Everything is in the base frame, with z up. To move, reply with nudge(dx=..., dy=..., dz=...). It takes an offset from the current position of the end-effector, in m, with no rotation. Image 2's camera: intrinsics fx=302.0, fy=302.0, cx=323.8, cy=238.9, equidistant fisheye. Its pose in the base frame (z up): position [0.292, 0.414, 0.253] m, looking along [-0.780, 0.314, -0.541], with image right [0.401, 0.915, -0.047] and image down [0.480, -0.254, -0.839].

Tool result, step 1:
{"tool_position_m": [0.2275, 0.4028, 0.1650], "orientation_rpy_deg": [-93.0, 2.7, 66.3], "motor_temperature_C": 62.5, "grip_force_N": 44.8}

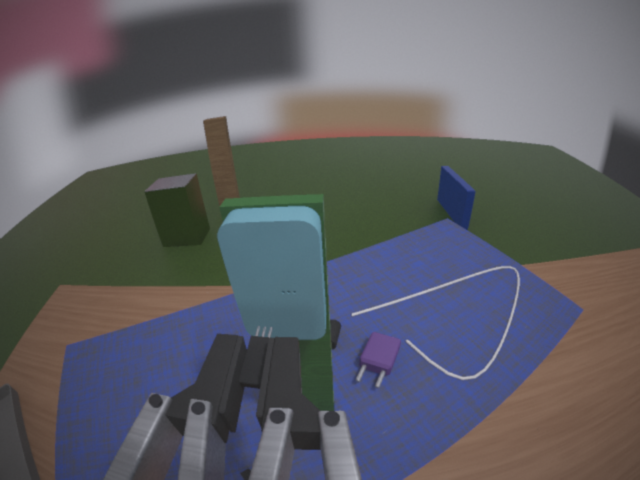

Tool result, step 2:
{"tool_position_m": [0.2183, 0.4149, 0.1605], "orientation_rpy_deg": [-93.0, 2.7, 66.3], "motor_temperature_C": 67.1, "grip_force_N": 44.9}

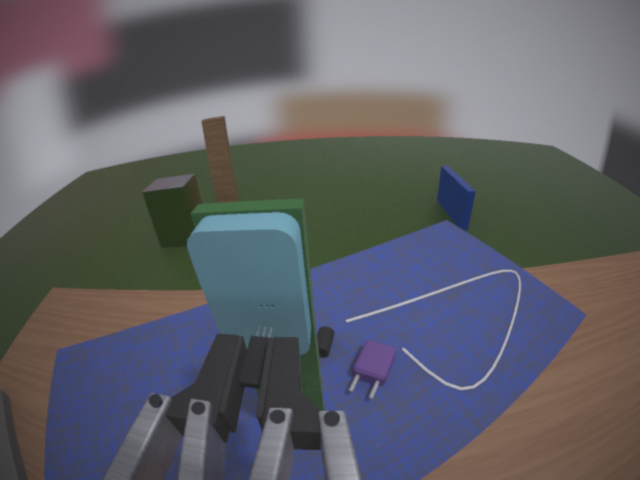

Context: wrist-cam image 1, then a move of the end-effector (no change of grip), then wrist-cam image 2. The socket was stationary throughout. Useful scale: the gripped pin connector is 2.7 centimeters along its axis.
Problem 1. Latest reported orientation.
[-93.0, 2.7, 66.3]
